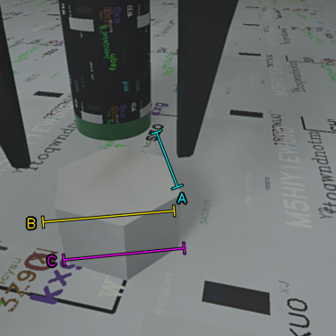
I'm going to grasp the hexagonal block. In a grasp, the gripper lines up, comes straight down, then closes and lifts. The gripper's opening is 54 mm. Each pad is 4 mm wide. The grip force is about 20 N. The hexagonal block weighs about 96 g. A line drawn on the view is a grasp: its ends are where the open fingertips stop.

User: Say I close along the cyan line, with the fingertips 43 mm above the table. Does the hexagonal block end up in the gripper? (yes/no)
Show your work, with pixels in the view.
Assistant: Open fingertips: [156, 132] and [177, 186]
Way in: clear.
Between the pads: nothing. They close 7 mm short of it.
Answer: no
